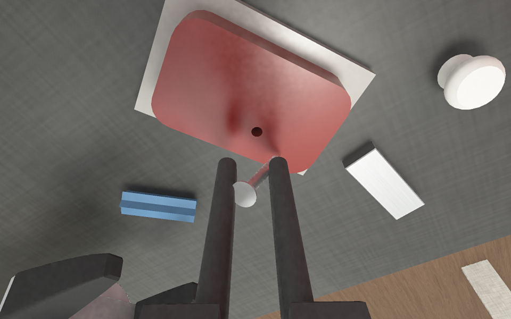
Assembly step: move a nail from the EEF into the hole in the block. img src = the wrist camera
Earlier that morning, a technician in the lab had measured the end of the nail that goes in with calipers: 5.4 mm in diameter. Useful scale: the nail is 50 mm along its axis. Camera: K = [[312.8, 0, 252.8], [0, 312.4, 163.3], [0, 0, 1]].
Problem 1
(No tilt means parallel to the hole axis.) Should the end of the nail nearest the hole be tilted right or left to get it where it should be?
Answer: left
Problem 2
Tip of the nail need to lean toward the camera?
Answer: Yes
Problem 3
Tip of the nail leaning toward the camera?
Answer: No
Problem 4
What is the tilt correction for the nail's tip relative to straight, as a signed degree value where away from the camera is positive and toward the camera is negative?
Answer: -16°
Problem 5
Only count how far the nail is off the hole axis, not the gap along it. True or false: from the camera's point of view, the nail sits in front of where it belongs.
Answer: False
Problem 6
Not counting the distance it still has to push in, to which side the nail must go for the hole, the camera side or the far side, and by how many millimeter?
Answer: To the camera side, 15.6 mm.
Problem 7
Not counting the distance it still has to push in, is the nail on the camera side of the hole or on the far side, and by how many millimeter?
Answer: On the far side, 15.6 mm.
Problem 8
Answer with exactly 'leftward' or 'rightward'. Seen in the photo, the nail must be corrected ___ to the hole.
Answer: leftward
